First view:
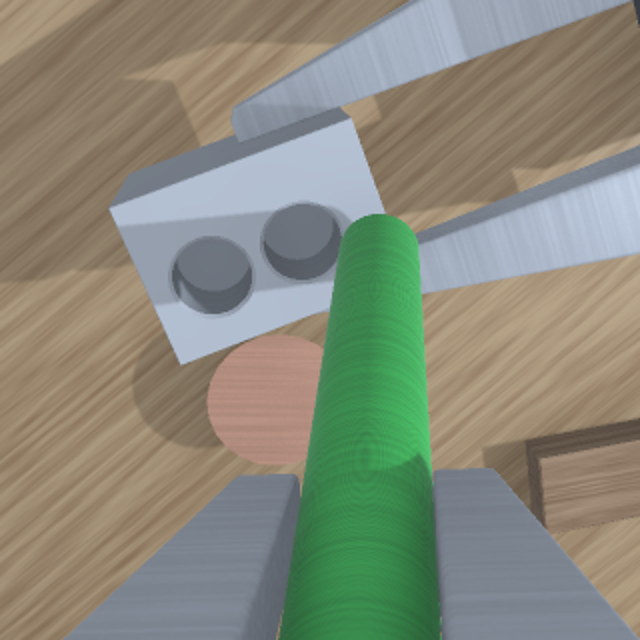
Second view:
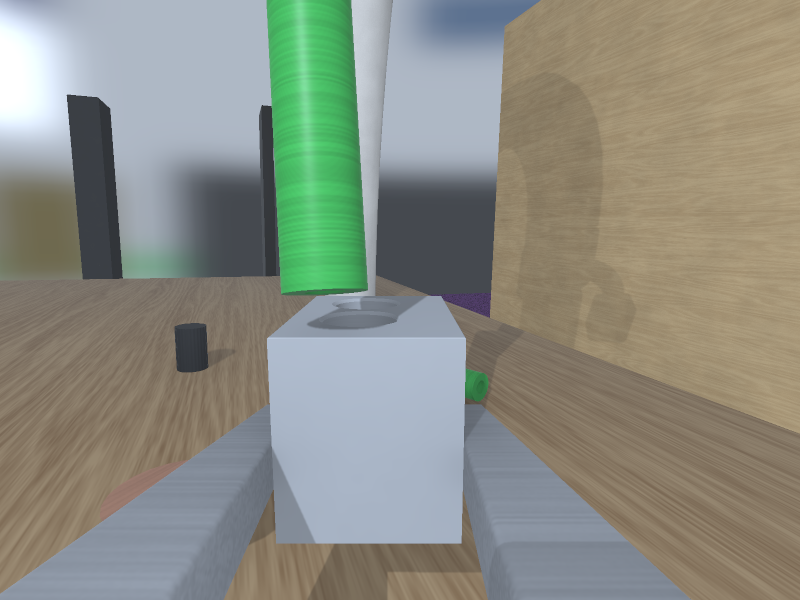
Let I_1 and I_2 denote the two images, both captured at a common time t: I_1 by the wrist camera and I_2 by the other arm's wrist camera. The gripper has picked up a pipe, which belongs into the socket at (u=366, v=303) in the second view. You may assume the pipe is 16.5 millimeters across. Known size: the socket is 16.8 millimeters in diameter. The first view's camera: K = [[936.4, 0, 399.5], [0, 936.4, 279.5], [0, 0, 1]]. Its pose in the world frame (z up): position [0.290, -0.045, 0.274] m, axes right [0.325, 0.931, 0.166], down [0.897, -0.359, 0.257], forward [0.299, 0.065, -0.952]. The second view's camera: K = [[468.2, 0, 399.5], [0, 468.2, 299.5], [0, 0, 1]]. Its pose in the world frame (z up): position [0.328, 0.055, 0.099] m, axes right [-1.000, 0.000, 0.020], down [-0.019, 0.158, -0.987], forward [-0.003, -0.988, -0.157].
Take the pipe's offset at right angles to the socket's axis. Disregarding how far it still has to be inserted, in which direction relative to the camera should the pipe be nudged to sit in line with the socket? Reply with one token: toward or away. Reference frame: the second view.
away

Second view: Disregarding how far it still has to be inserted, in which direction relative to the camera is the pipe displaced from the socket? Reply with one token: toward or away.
toward

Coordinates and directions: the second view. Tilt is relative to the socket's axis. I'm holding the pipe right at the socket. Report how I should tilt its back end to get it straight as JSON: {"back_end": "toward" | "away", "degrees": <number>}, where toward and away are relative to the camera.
{"back_end": "toward", "degrees": 12}

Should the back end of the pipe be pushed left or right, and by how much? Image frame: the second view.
Right, 2°

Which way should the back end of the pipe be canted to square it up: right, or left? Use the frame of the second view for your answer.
It should be canted right.
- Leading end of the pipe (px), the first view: x=379, y=251
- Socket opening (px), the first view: x=212, y=277
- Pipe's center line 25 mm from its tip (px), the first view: x=376, y=301
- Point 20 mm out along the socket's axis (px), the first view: x=210, y=306
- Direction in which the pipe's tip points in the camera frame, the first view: [0.00, -0.40, 0.92]
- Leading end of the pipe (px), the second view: x=325, y=292
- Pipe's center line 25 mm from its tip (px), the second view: x=318, y=164
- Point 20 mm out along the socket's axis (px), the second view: x=365, y=227
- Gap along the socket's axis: 7.9 mm
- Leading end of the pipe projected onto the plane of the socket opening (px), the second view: x=326, y=332
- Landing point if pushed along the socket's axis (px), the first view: x=373, y=242

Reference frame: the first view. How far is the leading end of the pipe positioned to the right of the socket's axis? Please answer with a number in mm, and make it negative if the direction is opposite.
+35.0

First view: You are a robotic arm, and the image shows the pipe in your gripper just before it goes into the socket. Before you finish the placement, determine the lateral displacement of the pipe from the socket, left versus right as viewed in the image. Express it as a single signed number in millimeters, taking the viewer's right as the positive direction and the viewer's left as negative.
+35.0 mm
